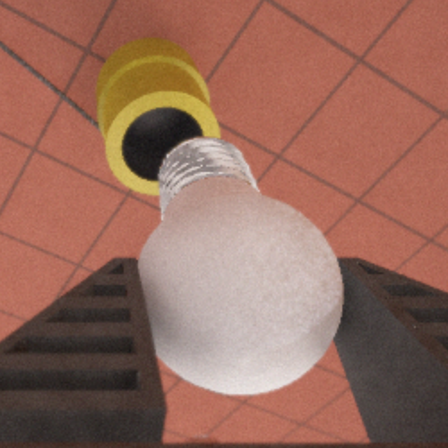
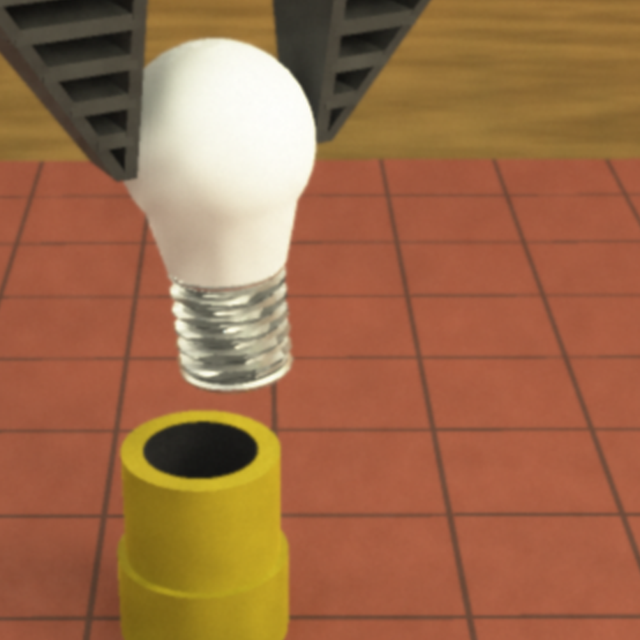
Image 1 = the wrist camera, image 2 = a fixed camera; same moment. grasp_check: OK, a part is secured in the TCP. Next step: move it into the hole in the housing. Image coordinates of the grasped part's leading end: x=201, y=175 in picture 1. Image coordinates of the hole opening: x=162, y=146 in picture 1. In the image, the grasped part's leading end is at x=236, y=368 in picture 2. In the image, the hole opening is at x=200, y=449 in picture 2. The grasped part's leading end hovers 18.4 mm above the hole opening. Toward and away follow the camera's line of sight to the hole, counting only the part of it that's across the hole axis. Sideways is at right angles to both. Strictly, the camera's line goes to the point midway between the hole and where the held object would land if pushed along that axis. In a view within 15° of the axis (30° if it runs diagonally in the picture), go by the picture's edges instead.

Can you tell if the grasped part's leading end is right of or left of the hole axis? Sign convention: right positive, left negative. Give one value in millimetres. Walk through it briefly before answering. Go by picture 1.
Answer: Leading end at x=201, y=175, hole at x=162, y=146
Gap along the axis ≈ 18.4 mm
Pushed straight in, it lands at x=191, y=147
Its miss has a component of 26.9 px right
Scale that way ≈ 3.21 px/mm
Offset = 26.9 / 3.21 = 8.4 mm
=> 8.4
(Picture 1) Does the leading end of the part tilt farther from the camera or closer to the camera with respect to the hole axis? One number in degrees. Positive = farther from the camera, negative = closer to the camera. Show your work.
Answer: If it were straight, the part would be seen about 32° from end-on
It's seen about 28° from end-on
Its tail end leans 32 - 28 = 4° closer to the camera, so its leading end points farther from the camera
=> 4
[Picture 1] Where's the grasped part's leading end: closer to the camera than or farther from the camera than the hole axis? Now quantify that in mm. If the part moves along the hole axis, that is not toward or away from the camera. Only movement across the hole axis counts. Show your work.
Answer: Picture 1: leading end at x=201, y=175, hole at x=162, y=146
Picture 2: leading end at x=236, y=368, hole at x=200, y=449
Let g be the gap along the axis, d the offset away from picture 1's camera, and s the offset to the right in picture 1
s ≈ 8.4 mm
In picture 1 it looks 11.4 mm out along the axis: 0.46 g + 0.89 d - 0.05 s = 11.4
In picture 2 it looks 17.8 mm out along the axis: 0.87 g - 0.34 d + 0.37 s = 17.8
Solving: g = 18.4 mm, d = 3.8 mm
=> 3.8 mm farther
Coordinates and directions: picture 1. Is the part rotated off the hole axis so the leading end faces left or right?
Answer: Right
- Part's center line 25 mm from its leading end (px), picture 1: x=213, y=220
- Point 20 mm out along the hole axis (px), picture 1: x=171, y=177
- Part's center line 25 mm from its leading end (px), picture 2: x=226, y=266
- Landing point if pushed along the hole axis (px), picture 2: x=236, y=440
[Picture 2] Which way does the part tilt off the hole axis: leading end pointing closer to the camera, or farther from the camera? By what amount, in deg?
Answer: 0°
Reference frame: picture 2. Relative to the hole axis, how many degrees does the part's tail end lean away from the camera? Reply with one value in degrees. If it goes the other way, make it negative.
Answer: 0
